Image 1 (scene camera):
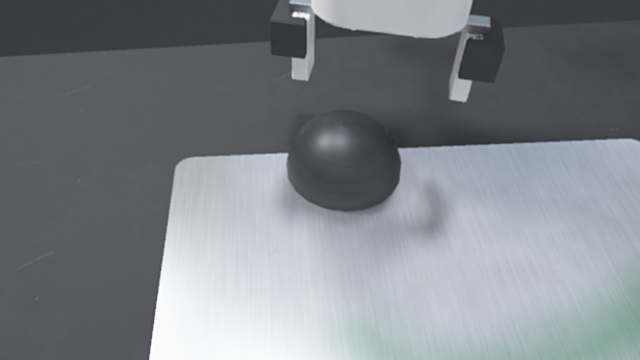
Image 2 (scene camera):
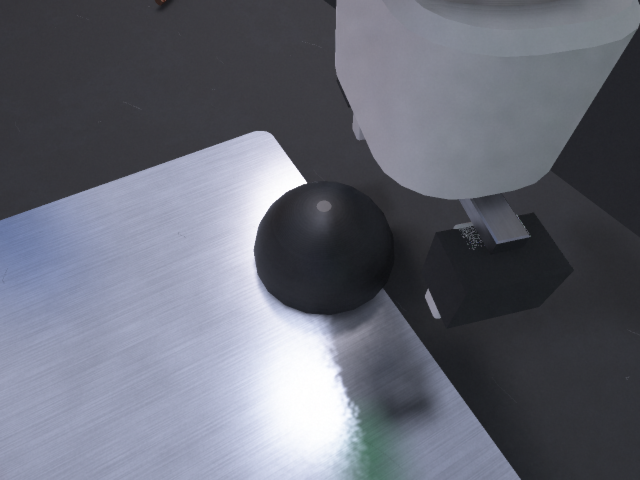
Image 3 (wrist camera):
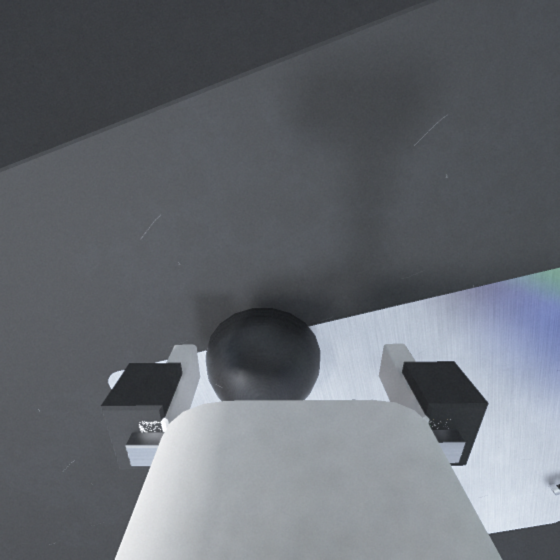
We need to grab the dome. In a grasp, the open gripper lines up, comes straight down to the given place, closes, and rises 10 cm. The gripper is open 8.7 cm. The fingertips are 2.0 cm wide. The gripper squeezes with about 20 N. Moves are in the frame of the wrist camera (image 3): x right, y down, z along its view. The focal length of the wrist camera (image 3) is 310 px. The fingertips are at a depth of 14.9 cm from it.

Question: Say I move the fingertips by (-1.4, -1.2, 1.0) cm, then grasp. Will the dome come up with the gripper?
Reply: No.

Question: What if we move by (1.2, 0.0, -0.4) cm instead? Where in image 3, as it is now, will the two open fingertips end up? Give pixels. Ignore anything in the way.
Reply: (221, 363) and (407, 362)

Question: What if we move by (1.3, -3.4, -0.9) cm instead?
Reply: (223, 290) and (416, 289)

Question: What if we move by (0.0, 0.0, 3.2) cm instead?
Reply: (213, 346) and (362, 346)

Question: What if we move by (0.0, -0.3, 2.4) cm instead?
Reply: (210, 344) and (366, 343)
